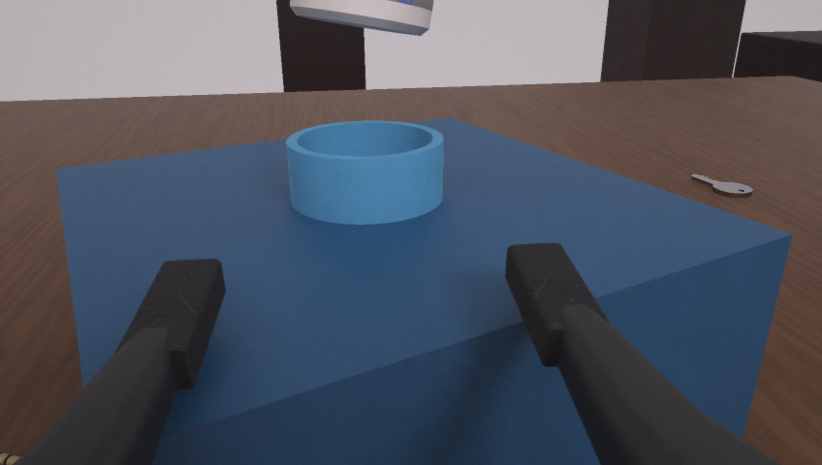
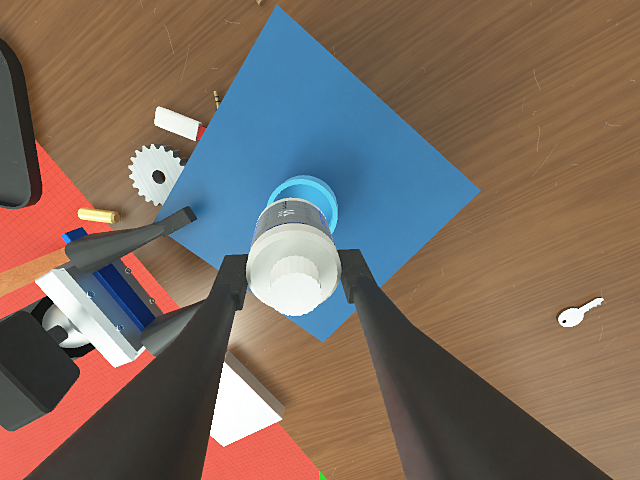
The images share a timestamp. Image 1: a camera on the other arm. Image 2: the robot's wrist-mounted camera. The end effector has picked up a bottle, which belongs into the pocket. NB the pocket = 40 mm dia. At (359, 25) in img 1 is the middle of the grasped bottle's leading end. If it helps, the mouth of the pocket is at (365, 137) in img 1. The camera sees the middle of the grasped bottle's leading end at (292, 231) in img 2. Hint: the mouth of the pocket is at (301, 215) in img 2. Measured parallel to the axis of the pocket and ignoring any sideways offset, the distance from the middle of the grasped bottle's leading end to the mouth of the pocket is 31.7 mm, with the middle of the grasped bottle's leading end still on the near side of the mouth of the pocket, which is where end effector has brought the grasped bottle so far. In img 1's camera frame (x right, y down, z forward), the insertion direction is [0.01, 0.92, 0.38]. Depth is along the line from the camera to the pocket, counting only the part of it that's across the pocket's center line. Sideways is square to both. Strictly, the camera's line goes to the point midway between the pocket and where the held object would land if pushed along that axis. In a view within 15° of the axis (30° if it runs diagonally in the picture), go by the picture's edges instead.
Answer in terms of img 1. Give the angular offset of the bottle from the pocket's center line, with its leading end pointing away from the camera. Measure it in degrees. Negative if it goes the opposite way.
-6
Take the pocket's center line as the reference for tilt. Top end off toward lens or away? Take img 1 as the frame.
away
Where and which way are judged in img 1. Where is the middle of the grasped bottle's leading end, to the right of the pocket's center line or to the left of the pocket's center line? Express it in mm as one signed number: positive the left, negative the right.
0.5
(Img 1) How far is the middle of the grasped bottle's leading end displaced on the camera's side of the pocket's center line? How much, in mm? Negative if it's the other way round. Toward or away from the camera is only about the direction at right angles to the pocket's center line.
0.9
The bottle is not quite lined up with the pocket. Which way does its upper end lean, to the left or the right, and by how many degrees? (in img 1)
To the right, 10°
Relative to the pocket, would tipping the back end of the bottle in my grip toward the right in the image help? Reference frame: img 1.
No
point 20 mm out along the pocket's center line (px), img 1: (362, 68)
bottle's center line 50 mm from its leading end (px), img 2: (294, 286)
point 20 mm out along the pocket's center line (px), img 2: (297, 224)
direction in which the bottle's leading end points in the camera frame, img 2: [-0.08, -0.45, 0.89]
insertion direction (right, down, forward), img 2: [0.08, -0.36, 0.93]
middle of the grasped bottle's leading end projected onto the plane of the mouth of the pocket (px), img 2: (299, 215)
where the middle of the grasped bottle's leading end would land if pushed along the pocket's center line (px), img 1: (363, 138)
